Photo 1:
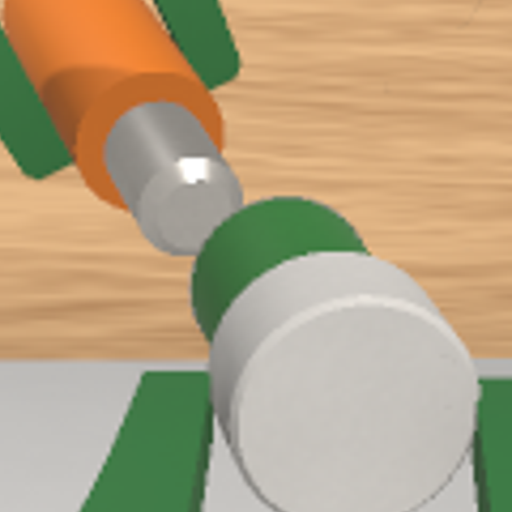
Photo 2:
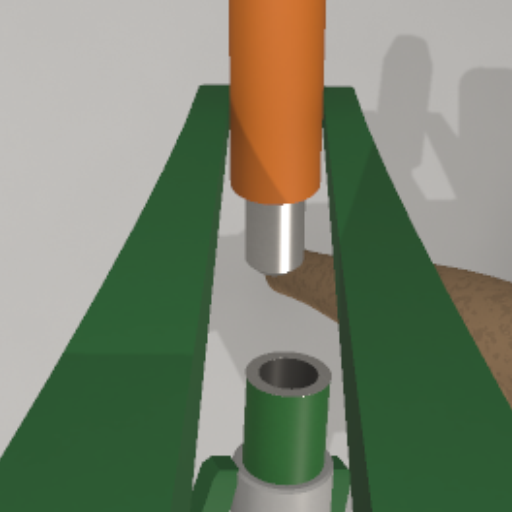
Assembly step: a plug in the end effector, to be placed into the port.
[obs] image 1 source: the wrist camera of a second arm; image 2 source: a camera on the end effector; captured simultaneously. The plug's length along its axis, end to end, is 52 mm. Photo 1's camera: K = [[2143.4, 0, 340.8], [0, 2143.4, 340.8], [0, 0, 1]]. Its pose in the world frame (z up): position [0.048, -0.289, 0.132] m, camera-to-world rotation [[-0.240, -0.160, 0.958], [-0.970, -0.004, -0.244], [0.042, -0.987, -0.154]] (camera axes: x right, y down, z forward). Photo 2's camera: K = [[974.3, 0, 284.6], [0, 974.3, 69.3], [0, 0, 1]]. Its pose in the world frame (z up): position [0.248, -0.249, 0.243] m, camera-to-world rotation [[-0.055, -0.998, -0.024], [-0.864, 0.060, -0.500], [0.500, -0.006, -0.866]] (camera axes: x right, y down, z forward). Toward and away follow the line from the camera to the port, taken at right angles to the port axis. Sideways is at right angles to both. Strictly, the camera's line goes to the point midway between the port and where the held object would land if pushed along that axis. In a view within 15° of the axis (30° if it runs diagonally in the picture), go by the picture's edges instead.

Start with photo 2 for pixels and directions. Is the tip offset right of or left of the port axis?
Left
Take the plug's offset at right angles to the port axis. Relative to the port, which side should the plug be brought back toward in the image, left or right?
Right
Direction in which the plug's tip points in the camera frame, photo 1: [0.33, 0.48, -0.81]
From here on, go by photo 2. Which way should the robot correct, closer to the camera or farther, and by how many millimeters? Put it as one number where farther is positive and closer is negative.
+0.8 mm
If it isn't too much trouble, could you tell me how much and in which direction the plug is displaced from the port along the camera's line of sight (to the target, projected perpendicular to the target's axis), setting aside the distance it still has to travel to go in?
0.8 mm toward the camera
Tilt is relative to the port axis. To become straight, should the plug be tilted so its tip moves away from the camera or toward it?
It should be tilted so its tip moves toward the camera.
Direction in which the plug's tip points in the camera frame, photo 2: [-0.01, 0.93, 0.38]
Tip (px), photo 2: [274, 264]
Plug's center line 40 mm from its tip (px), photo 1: [81, 30]
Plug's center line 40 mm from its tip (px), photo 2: [277, 12]
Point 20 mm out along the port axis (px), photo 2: [296, 253]
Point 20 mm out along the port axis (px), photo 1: [231, 198]
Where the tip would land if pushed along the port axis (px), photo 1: [237, 296]
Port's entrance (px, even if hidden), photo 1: [280, 284]
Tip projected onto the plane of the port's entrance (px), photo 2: [268, 374]
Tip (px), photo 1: [195, 214]
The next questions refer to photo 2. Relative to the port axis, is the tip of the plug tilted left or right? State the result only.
Right
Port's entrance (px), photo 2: [288, 373]
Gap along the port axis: 18.4 mm
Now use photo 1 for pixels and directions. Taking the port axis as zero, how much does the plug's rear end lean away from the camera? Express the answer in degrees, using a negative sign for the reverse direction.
-9.9
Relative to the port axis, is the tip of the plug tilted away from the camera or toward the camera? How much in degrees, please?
Away, 9.9 degrees
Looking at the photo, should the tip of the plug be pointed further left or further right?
It should be pointed further left.
